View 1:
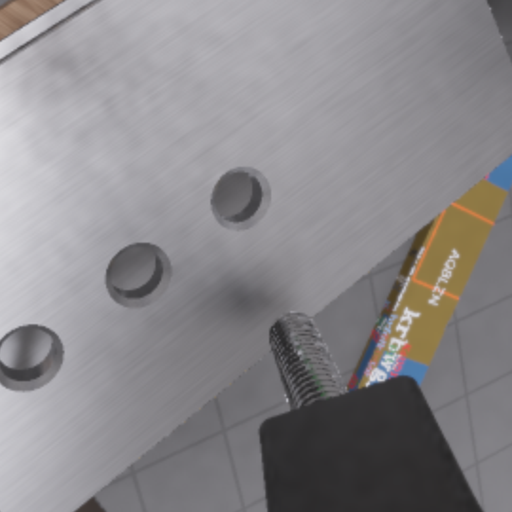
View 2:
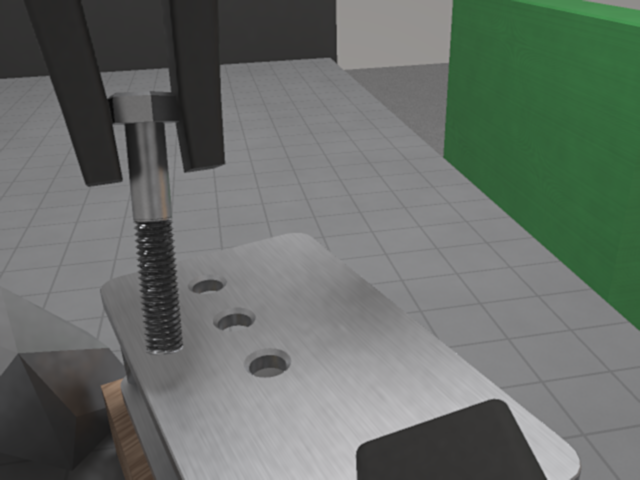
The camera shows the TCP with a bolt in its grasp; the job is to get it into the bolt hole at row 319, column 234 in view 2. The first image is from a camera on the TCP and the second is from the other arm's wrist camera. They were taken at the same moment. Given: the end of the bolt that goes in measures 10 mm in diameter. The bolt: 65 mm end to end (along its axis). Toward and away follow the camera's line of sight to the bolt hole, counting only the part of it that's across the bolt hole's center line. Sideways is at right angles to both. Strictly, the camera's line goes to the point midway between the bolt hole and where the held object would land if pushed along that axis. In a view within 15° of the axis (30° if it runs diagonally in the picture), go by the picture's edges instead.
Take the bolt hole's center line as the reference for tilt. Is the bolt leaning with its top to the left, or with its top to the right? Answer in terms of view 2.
Top to the right
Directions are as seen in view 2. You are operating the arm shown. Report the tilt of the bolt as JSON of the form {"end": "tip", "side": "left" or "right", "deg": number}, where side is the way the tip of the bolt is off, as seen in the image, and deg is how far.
{"end": "tip", "side": "left", "deg": 3}
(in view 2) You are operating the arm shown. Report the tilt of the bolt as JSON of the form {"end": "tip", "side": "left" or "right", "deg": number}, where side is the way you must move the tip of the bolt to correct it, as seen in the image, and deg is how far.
{"end": "tip", "side": "right", "deg": 3}
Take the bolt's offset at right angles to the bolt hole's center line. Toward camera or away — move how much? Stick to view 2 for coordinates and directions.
23.4 mm away from the camera.
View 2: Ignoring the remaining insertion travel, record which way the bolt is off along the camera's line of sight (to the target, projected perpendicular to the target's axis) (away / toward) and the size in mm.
Toward, 23.4 mm
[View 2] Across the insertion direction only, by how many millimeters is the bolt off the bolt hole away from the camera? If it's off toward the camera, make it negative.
-23.4 mm
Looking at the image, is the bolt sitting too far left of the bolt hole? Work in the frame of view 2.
Yes
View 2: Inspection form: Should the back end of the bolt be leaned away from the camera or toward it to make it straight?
The back end should be leaned 18° toward the camera.
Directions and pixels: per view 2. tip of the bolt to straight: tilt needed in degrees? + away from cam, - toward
+18°
